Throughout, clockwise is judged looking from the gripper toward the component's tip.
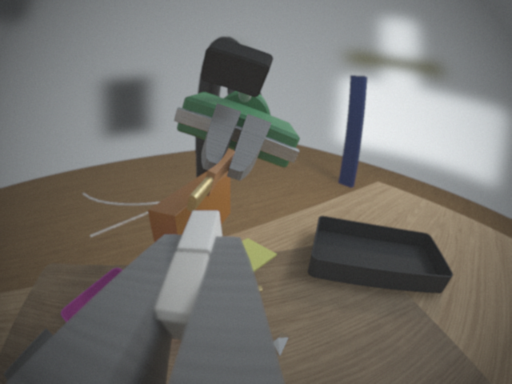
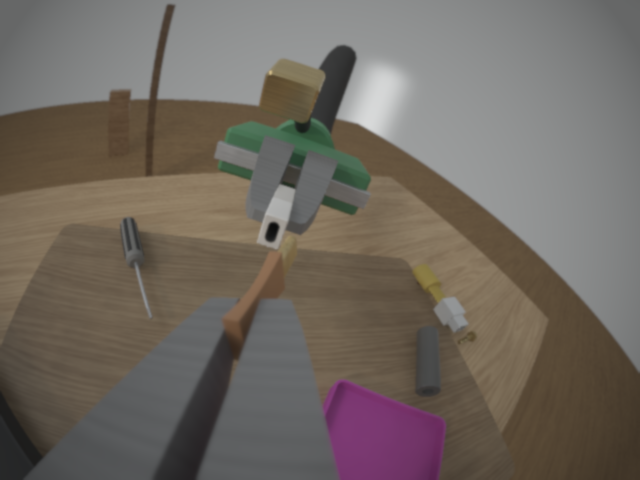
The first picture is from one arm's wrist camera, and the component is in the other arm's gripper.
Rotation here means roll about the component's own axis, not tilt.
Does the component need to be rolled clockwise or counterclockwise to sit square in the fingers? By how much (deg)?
0°
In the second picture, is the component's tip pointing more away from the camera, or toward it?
Away
